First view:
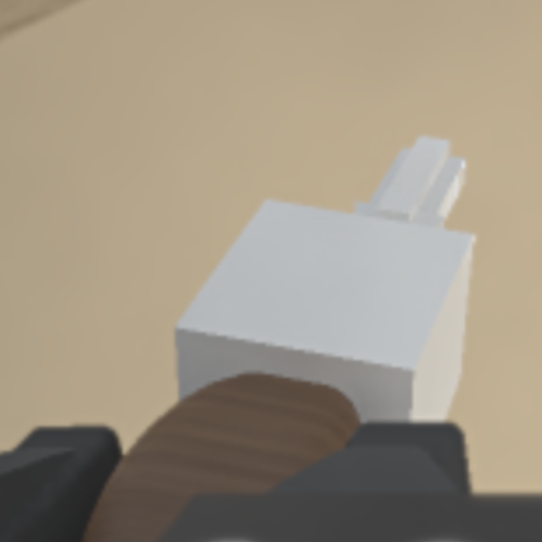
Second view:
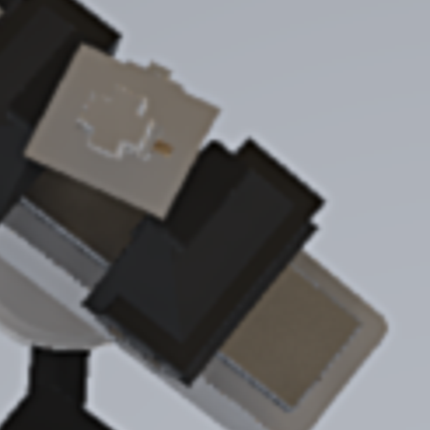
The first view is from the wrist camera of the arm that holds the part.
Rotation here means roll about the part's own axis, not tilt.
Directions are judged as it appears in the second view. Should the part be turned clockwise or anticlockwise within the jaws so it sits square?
Clockwise
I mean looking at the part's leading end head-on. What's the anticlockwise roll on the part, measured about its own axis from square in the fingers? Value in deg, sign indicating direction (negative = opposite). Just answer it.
+13
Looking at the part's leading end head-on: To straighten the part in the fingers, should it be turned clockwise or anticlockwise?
Clockwise
